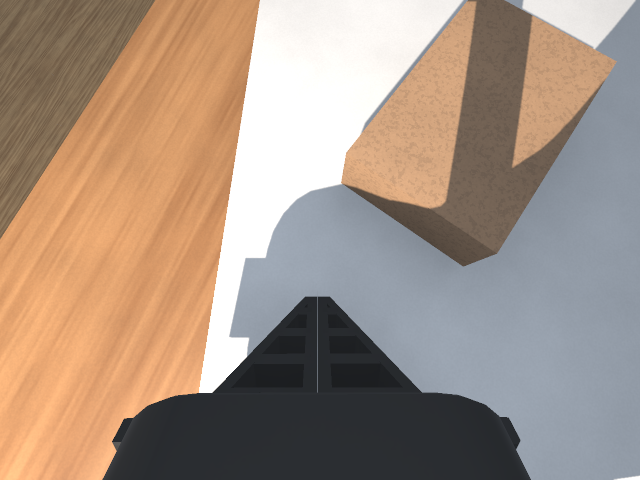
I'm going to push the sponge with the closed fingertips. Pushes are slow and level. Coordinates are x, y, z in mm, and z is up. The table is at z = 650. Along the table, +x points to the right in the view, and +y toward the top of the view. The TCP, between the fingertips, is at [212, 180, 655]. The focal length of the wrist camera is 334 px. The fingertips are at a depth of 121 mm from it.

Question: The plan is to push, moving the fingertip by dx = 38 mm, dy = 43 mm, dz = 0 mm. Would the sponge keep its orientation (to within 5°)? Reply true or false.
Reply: true

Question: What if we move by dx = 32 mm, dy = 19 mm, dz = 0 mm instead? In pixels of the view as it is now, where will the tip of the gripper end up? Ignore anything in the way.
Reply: [403, 256]
